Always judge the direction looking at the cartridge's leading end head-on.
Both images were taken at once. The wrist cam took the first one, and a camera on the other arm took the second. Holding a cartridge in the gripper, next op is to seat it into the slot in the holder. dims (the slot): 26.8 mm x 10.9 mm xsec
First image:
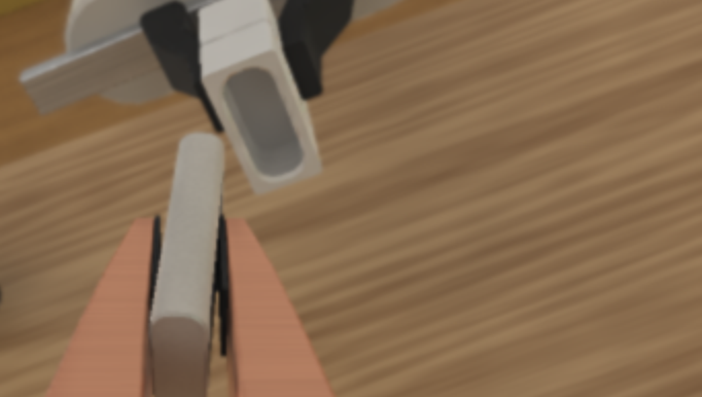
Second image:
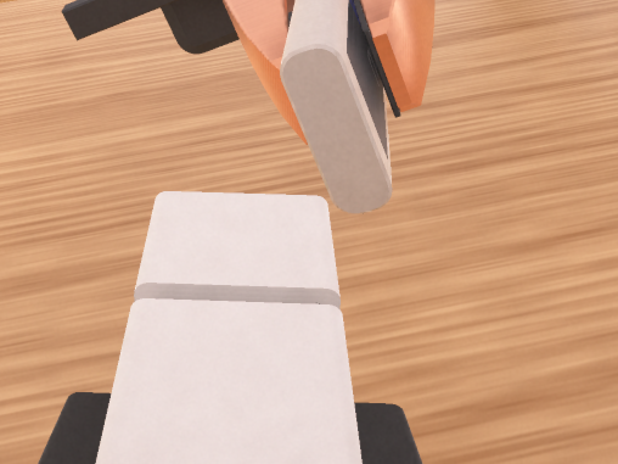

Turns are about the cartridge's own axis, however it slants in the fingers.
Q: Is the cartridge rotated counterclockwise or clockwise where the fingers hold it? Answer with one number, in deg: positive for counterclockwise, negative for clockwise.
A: 0
